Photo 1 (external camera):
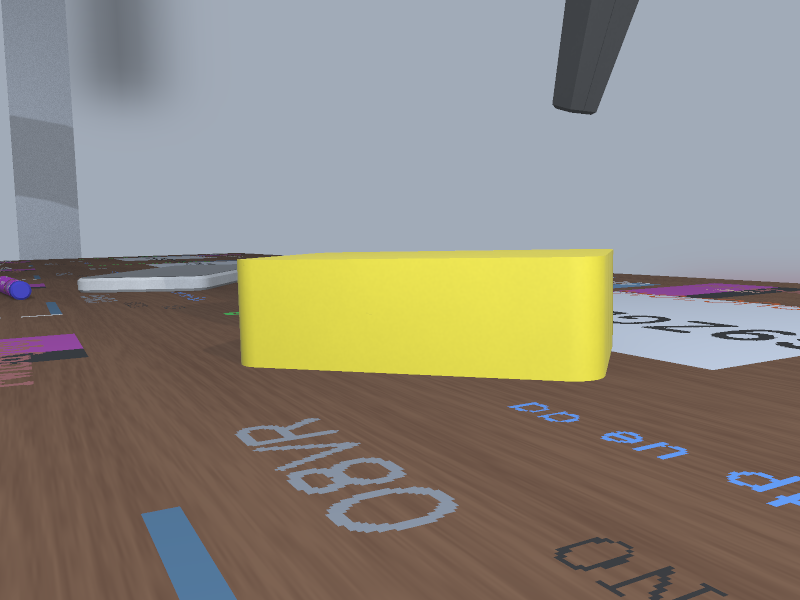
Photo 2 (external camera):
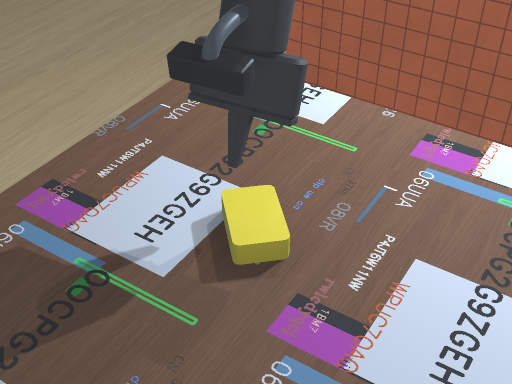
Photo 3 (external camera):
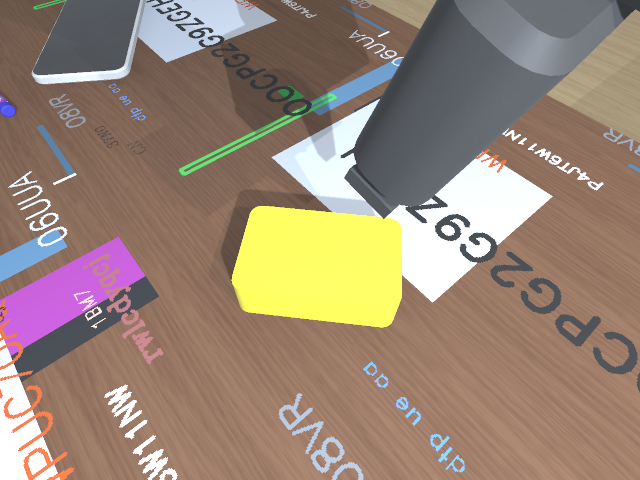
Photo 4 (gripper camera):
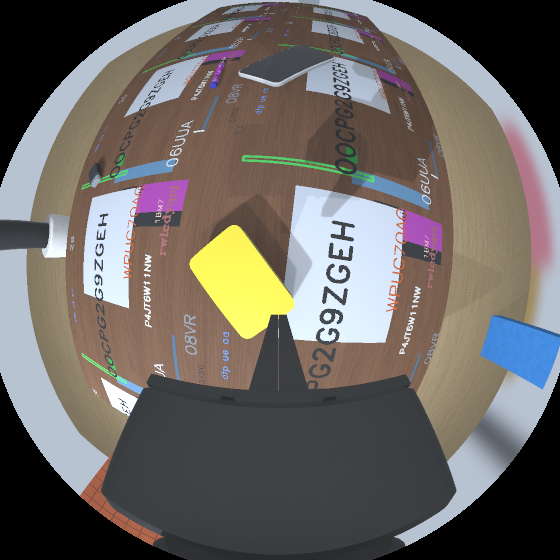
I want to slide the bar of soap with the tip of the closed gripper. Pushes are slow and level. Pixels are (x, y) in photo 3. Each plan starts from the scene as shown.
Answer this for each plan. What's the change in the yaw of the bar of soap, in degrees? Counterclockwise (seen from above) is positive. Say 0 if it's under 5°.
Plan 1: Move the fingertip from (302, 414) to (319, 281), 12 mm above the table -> 0
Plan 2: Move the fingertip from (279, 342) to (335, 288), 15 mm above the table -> 19
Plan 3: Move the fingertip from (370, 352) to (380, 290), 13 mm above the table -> 17
